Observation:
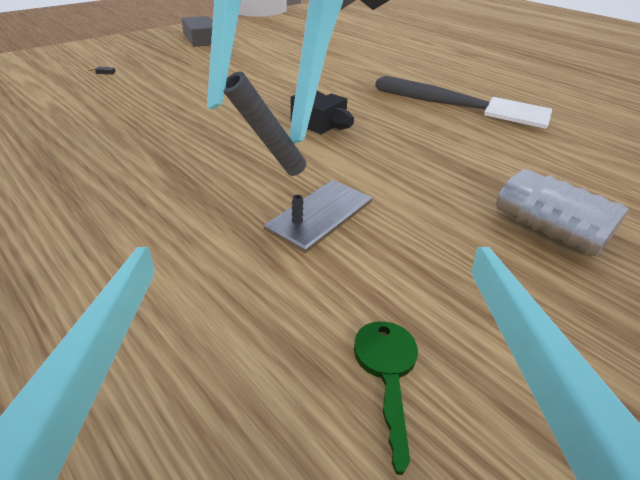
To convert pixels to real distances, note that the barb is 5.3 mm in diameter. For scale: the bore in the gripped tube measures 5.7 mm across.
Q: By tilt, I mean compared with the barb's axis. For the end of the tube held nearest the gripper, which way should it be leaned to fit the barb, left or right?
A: right
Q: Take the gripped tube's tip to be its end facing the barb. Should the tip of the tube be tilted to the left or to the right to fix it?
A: The tip should be tilted to the left.
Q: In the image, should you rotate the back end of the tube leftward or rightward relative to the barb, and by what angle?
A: Rightward, 28.4°
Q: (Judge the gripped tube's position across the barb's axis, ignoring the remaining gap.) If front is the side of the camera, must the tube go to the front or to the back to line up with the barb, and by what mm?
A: To the front, 2 mm.
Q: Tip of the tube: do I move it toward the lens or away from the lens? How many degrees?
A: Toward the lens, 16.6°
